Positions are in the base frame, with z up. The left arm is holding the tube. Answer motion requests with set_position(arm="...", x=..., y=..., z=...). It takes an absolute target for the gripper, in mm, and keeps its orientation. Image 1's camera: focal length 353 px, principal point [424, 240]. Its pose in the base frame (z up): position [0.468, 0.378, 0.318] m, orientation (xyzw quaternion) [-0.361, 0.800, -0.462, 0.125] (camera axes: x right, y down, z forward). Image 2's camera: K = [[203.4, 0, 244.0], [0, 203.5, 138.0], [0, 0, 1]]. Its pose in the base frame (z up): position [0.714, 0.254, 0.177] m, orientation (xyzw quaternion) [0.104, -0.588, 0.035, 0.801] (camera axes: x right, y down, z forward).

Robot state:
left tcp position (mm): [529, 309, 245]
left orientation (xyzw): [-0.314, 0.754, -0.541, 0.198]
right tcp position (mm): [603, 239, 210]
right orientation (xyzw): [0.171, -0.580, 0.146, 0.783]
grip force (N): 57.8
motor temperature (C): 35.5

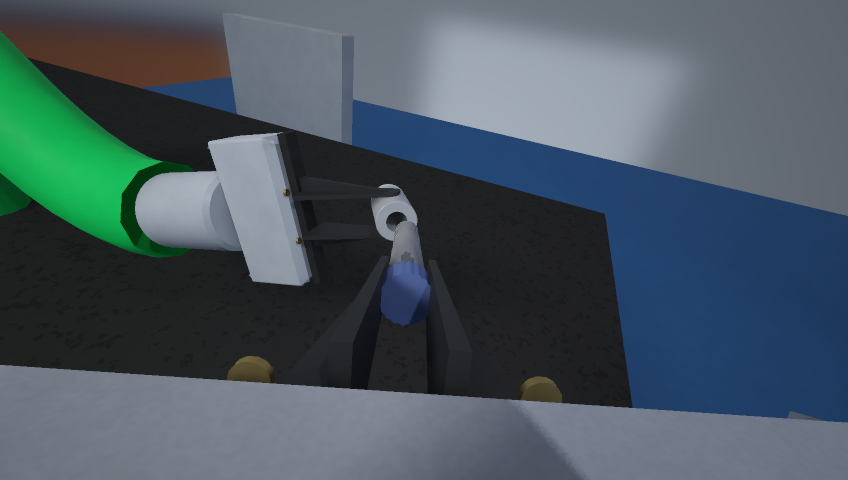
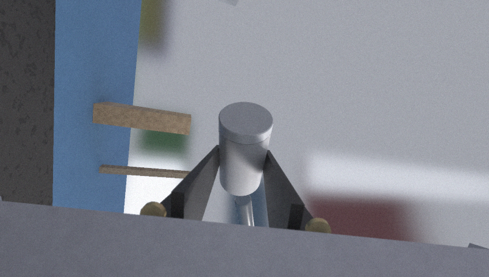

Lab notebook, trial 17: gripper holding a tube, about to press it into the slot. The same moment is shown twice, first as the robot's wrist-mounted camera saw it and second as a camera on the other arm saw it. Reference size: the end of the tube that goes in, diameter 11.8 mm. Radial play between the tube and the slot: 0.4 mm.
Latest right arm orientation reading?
[0.171, -0.580, 0.146, 0.783]
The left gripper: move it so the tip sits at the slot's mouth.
set_position(arm="left", x=551, y=295, z=235)
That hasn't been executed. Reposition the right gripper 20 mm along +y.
set_position(arm="right", x=603, y=259, z=210)
